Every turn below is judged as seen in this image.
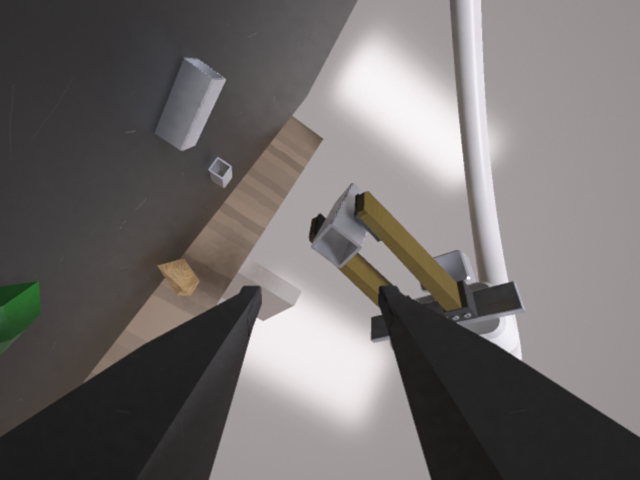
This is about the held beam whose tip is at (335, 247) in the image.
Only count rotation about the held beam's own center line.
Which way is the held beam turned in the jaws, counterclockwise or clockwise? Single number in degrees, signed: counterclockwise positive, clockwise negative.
20

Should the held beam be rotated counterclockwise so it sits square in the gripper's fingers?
No
